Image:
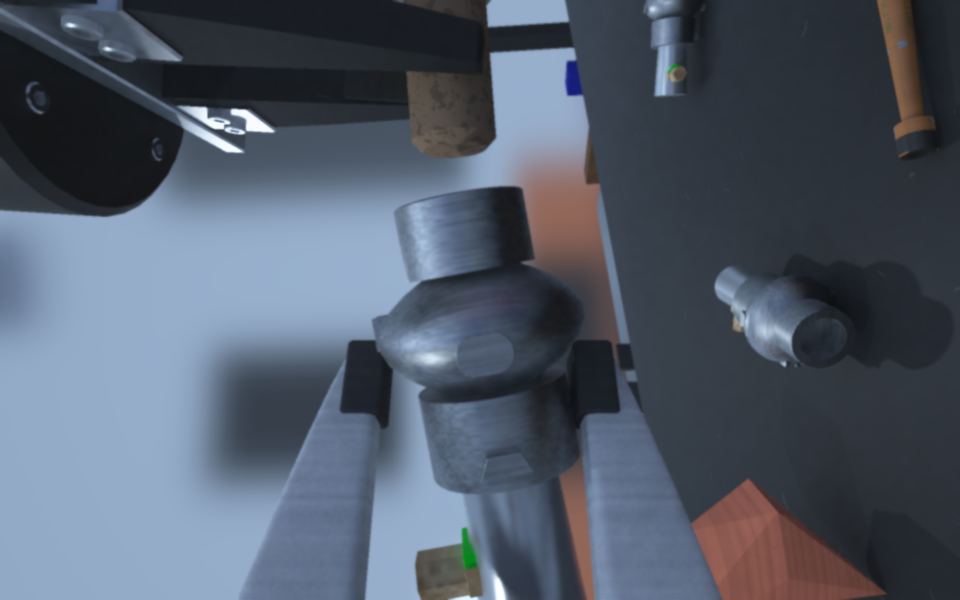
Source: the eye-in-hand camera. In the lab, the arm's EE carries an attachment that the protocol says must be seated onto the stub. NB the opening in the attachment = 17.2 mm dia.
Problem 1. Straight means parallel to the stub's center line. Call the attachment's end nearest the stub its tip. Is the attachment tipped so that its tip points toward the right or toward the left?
Its tip points toward the left.
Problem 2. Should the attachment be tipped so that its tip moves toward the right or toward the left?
Its tip should move toward the right.
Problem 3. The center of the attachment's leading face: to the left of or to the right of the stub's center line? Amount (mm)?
0.2 mm left
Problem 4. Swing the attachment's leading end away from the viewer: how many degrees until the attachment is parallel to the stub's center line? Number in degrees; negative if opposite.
2
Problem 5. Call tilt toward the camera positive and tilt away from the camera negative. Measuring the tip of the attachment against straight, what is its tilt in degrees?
+2°
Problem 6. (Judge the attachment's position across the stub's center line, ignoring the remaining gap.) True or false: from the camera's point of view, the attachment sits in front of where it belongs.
True
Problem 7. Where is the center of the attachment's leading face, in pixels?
(458, 200)
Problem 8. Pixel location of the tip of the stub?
(455, 150)
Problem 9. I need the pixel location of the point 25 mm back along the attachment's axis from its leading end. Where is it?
(482, 331)
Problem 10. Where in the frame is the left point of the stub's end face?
(423, 152)
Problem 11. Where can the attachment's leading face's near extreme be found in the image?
(457, 191)
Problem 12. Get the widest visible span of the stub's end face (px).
64
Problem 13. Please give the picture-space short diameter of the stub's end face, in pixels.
16
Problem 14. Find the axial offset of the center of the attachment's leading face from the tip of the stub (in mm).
11.0
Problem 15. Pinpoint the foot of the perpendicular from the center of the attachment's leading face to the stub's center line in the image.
(459, 205)
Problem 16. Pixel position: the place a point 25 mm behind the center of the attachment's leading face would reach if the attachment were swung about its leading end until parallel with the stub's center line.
(468, 334)
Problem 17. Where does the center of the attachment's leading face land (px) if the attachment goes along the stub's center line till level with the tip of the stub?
(453, 141)
